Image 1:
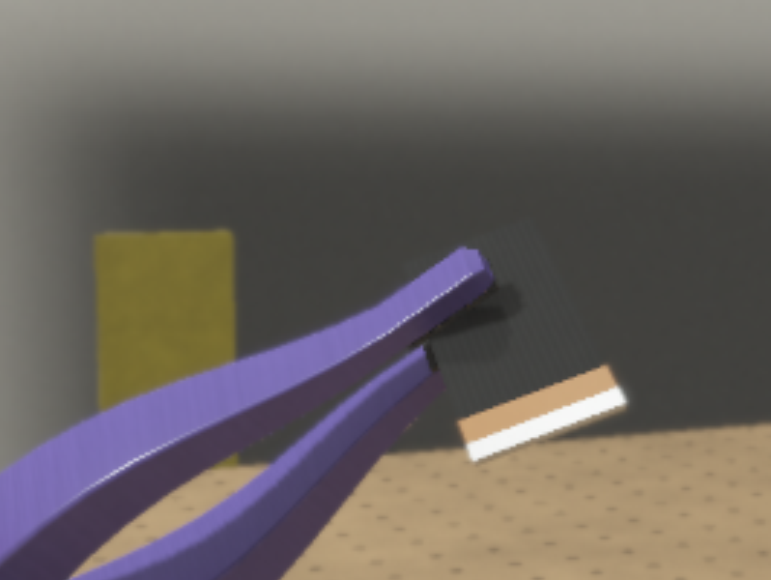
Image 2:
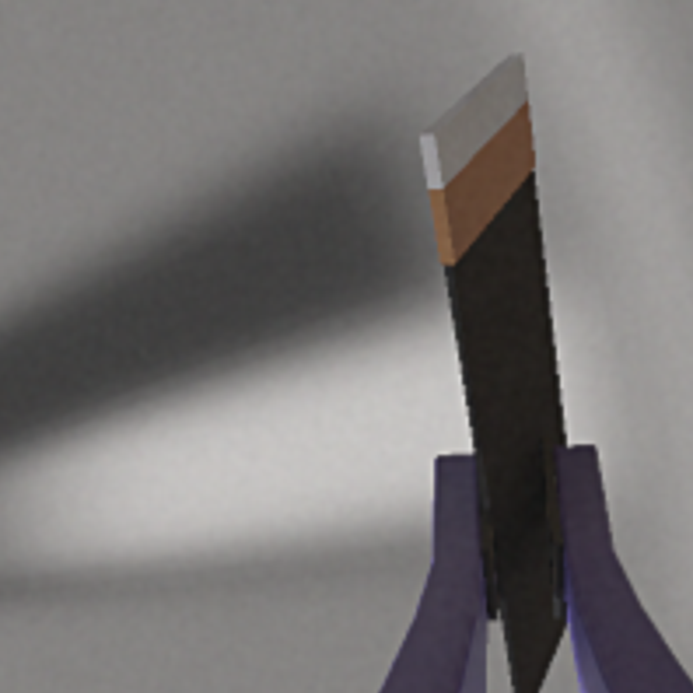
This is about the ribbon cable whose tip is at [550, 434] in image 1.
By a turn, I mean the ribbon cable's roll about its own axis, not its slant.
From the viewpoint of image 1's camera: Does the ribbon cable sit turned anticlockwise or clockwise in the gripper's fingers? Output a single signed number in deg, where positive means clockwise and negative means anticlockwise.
19
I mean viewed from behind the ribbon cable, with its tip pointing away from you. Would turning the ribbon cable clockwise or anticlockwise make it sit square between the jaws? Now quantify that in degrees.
19° clockwise
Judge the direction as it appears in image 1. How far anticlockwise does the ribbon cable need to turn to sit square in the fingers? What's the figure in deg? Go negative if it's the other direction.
19
